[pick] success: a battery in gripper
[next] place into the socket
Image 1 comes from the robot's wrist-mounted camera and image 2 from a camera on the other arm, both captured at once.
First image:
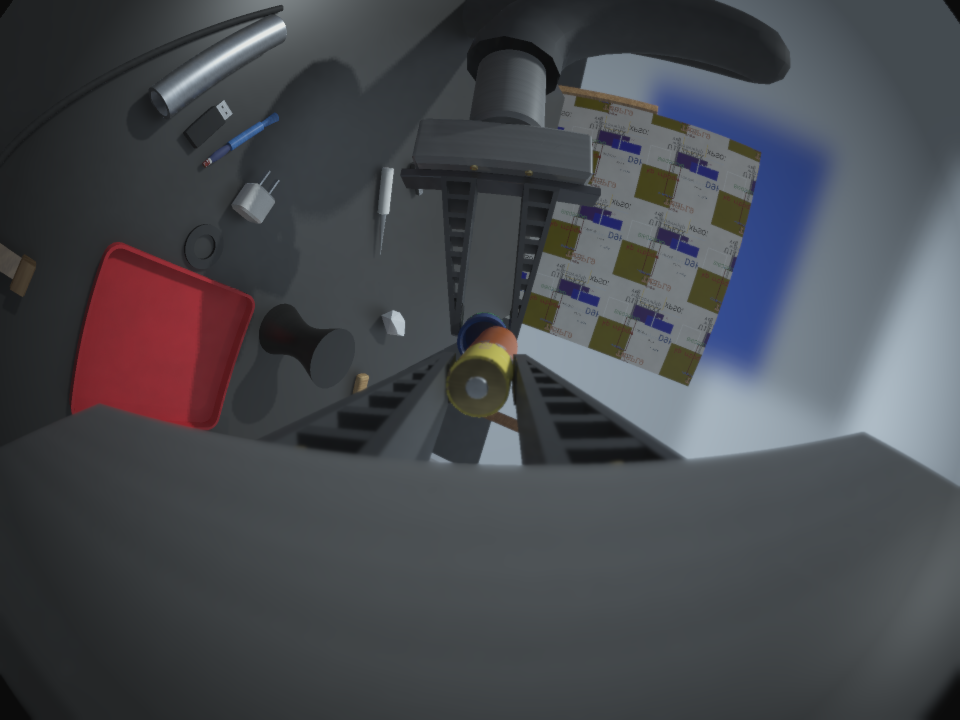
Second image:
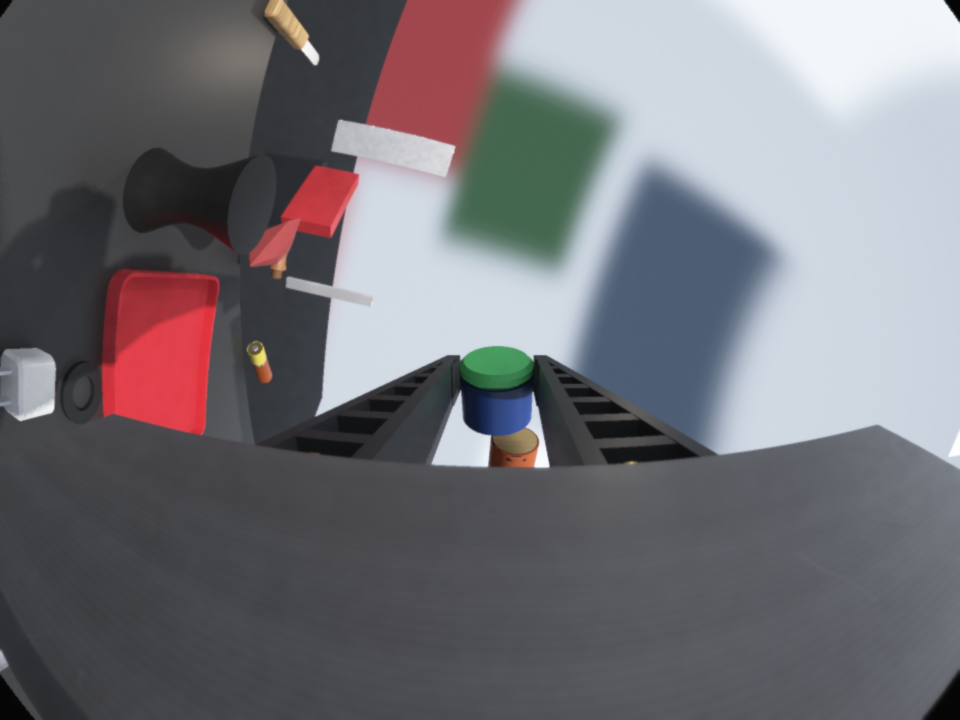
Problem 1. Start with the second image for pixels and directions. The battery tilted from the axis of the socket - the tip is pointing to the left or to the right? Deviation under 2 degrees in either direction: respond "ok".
right
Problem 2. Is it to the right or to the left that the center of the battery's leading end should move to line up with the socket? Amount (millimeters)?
7.7 mm left
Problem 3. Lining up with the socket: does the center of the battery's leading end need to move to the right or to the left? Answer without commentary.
left
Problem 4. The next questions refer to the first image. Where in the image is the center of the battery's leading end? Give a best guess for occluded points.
x=497, y=346
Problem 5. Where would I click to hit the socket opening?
x=482, y=342
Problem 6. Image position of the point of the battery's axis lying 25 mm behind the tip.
x=491, y=357
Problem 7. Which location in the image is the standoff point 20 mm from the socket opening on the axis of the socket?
x=481, y=349
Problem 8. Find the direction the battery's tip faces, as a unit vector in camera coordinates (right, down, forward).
[0.14, -0.18, 0.97]
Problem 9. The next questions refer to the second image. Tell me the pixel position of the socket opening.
x=497, y=414
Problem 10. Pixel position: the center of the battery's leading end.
x=515, y=438
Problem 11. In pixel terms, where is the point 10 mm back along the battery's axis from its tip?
x=512, y=456
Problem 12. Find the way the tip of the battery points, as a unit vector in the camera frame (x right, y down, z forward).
[0.06, -0.91, -0.42]
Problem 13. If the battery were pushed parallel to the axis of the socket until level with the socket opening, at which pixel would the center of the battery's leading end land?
x=515, y=415
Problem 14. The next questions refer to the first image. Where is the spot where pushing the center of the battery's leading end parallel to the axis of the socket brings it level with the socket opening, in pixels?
x=497, y=342
